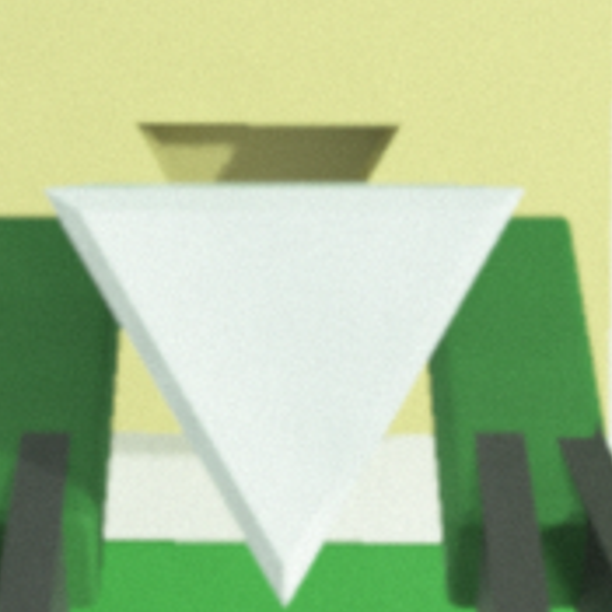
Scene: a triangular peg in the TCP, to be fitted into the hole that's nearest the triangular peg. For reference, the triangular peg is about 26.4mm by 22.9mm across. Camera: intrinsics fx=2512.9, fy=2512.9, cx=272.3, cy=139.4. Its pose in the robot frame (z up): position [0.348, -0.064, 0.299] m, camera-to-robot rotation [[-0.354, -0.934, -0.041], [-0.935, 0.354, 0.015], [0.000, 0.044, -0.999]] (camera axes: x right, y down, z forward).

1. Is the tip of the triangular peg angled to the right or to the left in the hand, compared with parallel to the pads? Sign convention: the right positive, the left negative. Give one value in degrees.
-1

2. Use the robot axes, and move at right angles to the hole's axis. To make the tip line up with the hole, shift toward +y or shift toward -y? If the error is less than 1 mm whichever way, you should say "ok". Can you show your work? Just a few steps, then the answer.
Move to the right ≈ 0.0 mm, along [-0.35, -0.94, 0.00]
Move toward the bottom of the picture ≈ -1.6 mm, along [-0.94, 0.35, 0.00]
y: 0.0 × -0.94 + -1.6 × 0.35 = -0.6 mm
Answer: ok

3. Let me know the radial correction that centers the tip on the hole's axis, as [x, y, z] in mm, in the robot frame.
[1.5, -0.6, 0.0]

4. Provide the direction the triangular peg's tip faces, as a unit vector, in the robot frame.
[-0.04, 0.04, -1.00]

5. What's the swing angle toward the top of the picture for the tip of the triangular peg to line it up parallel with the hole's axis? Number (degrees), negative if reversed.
3

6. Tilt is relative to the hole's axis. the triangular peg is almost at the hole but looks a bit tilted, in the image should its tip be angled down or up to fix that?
its tip should be angled up.

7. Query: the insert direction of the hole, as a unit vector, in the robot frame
[0.00, 0.00, -1.00]

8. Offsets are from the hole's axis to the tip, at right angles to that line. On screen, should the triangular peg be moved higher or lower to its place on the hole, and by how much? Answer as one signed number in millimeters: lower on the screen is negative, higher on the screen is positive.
+1.6 mm

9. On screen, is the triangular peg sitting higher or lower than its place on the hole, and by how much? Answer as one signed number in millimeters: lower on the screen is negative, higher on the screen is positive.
-1.6 mm
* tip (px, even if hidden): (266, 284)
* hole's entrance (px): (267, 200)
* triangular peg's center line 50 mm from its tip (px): (283, 325)
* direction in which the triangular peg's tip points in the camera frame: [-0.02, 0.01, 1.00]

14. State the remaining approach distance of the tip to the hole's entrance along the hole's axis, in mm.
Hard to tell from nearly end-on: roughly 59 to 85 mm. A look from the side would help.
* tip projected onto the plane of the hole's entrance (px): (267, 216)
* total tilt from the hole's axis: 3 degrees
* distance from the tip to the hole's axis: 1.6 mm
